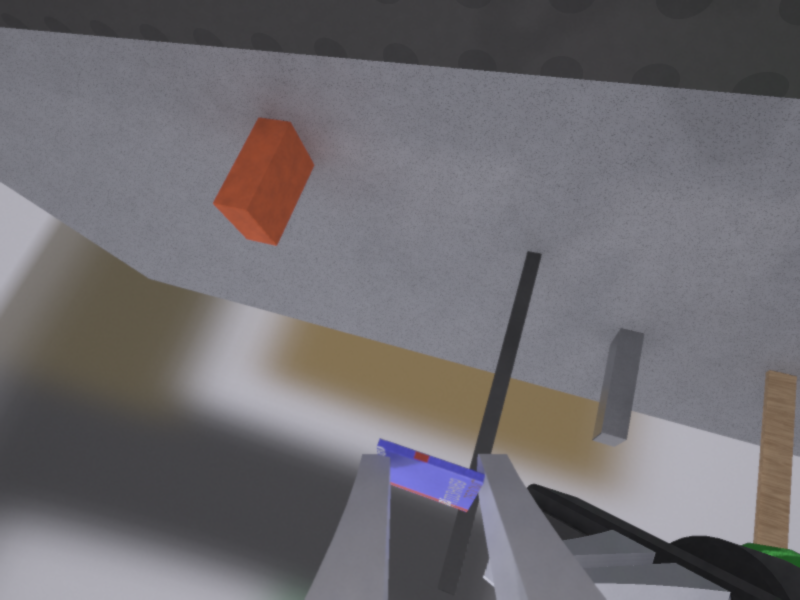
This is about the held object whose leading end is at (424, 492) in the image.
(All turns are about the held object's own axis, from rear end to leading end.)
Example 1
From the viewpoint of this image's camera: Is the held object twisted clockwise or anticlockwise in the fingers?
clockwise
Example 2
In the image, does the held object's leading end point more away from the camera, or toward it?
away
